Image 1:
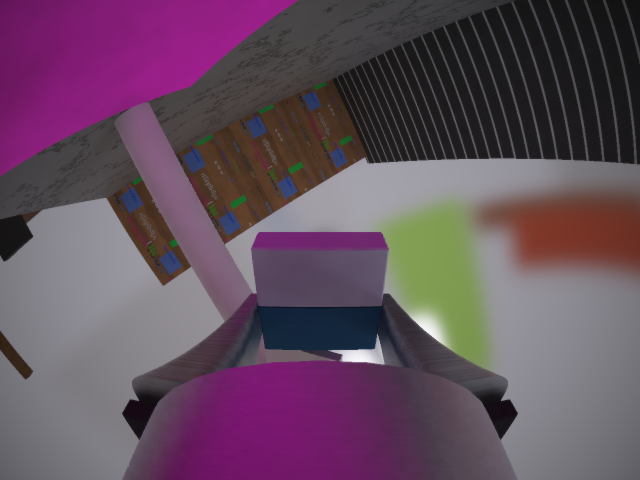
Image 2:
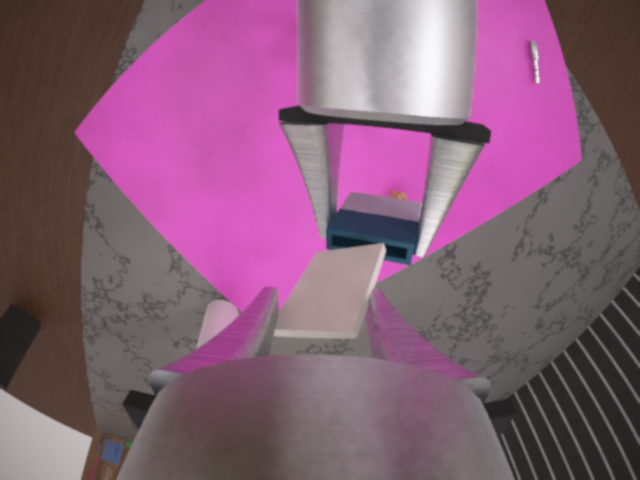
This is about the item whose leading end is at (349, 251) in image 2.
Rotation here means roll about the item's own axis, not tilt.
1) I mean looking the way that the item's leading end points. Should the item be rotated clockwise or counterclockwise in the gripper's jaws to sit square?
clockwise

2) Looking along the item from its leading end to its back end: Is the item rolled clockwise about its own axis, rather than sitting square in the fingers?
yes

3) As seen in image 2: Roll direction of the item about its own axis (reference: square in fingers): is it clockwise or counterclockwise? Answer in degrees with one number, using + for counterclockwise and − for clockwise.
+23

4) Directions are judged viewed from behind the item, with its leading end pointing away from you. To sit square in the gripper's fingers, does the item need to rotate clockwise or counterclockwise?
clockwise
